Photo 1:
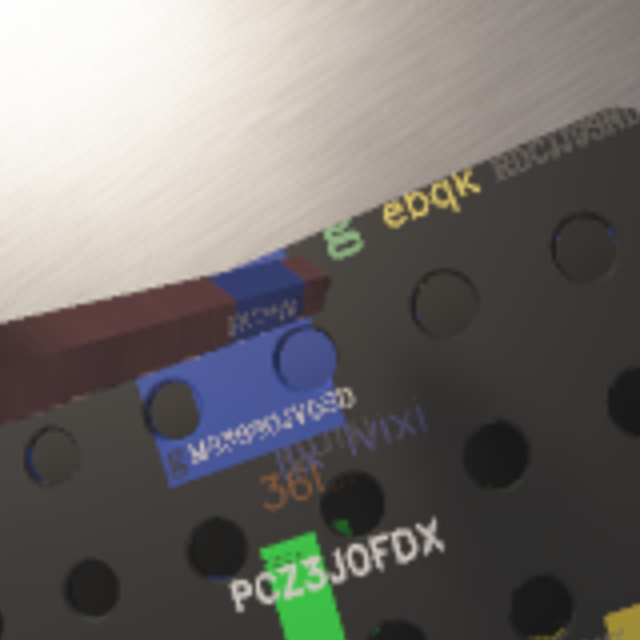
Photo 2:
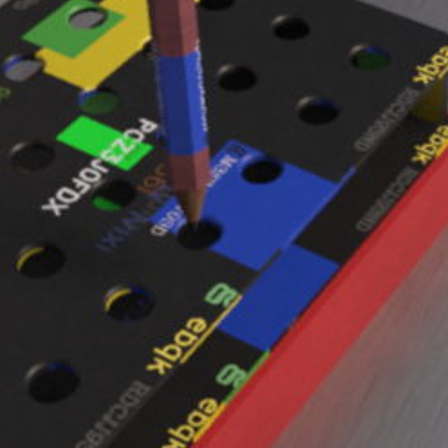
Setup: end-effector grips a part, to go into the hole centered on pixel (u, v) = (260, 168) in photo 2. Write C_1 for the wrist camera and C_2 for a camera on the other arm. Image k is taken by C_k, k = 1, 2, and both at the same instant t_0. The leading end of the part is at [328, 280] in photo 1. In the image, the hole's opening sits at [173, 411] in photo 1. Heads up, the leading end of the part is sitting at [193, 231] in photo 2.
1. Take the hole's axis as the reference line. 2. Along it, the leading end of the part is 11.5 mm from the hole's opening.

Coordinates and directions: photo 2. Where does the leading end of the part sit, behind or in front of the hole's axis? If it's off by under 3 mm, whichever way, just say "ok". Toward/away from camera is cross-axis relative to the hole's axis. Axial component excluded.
in front

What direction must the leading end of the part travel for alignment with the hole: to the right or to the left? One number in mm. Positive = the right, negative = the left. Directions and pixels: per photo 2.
14.1

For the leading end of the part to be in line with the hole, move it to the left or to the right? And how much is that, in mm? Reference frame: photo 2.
right, 14.1 mm

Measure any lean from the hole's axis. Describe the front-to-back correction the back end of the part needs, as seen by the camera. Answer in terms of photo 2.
Leaning toward the camera

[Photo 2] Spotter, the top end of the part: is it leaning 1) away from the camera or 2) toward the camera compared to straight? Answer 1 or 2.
1
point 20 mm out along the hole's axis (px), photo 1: [119, 409]
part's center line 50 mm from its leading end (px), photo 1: [136, 335]
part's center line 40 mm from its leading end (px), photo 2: [173, 30]
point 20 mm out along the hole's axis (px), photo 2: [254, 93]
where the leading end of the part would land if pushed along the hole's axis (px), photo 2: [199, 273]
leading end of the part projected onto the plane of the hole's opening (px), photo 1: [345, 290]

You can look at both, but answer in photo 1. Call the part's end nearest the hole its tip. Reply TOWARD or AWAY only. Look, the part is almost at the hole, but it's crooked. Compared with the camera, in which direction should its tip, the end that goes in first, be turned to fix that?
AWAY

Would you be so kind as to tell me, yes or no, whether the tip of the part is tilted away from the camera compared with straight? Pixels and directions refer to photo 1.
No
